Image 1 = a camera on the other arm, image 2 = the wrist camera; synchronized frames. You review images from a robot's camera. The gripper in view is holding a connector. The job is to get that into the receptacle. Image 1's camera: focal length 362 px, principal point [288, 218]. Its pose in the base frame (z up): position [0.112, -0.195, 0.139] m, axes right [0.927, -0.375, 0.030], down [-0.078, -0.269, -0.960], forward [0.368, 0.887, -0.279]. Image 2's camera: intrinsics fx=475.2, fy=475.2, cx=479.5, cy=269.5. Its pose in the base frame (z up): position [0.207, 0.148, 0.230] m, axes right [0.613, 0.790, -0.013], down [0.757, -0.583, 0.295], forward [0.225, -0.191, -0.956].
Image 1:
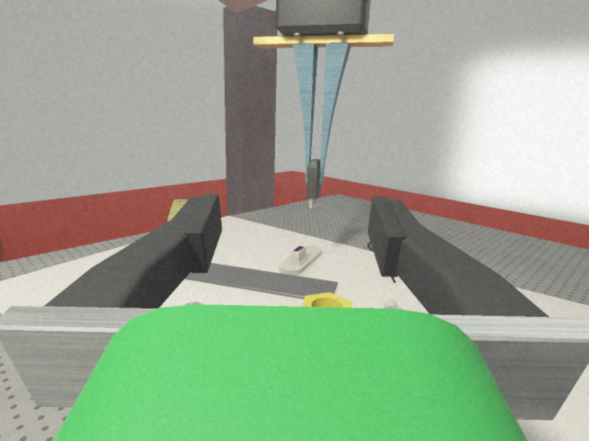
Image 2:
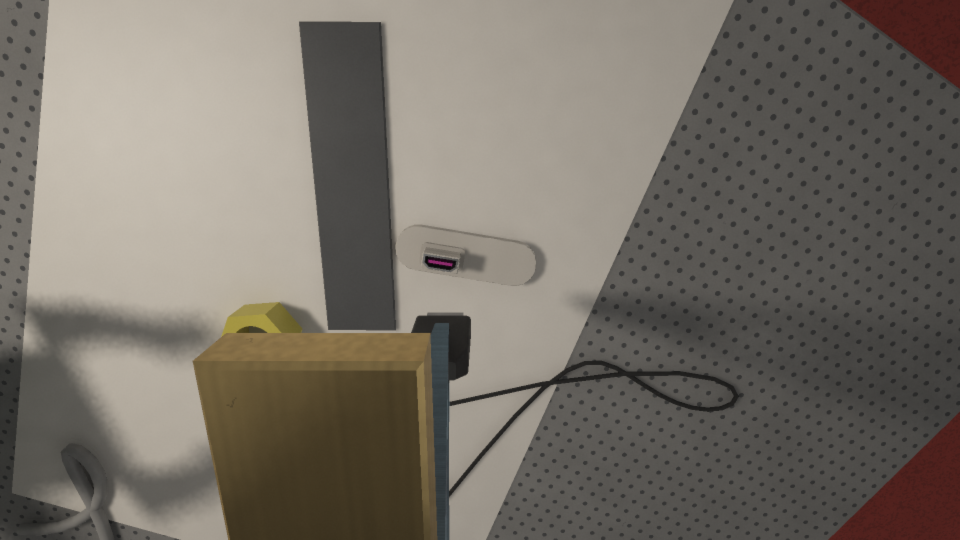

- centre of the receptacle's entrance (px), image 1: [299, 248]
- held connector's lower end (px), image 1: [313, 206]
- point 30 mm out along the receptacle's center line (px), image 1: [300, 218]
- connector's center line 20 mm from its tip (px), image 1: [314, 184]
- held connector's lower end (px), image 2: [445, 317]
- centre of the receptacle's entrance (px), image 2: [440, 263]
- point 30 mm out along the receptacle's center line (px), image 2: [433, 284]
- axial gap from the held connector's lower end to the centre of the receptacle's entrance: 40.7 mm
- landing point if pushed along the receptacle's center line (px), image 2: [452, 284]
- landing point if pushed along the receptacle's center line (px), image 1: [310, 248]

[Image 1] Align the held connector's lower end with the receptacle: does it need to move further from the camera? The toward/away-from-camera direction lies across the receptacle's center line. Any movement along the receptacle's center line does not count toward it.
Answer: no

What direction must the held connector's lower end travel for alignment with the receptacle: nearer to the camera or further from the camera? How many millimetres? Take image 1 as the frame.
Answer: 3.5 mm nearer

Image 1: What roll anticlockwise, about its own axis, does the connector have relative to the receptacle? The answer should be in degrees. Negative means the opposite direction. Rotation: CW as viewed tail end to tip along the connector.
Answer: 9

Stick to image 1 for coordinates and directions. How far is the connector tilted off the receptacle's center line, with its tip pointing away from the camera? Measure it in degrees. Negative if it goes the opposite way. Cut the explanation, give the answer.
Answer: 0
